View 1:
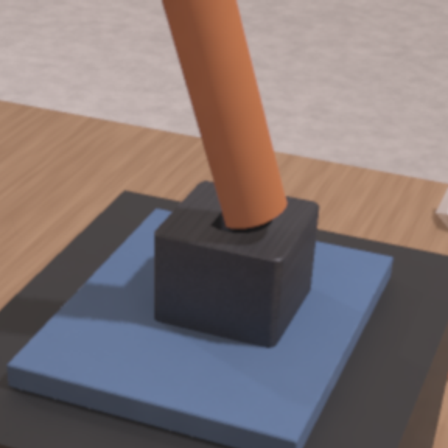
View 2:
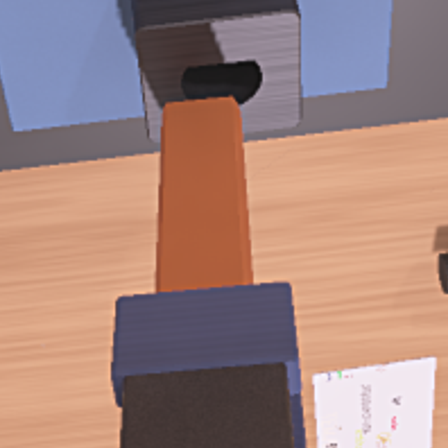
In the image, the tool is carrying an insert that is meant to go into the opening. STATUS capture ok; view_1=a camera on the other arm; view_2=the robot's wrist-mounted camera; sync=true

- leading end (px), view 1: (253, 210)
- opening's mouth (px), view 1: (238, 217)
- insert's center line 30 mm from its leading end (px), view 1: (213, 62)
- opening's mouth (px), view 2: (221, 80)
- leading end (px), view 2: (201, 119)
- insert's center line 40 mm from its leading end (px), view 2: (203, 256)
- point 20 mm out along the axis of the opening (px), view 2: (237, 167)
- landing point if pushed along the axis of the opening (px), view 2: (198, 102)
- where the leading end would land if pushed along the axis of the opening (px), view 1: (251, 230)
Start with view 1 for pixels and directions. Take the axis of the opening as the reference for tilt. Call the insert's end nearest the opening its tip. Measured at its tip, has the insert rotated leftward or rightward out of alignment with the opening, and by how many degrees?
Rightward, 17°
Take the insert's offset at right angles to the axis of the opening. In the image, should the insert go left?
Yes
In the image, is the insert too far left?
No
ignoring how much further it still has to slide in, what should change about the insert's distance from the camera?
make it farther
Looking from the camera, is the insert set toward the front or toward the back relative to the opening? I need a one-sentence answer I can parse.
It is set toward the front.
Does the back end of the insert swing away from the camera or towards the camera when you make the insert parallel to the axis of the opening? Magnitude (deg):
towards, 1°
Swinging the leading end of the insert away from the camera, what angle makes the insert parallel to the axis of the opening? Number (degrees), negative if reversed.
1
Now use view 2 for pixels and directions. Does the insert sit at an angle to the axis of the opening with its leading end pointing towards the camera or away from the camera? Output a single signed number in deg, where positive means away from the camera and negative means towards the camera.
17
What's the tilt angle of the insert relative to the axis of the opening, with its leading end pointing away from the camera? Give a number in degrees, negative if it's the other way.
17
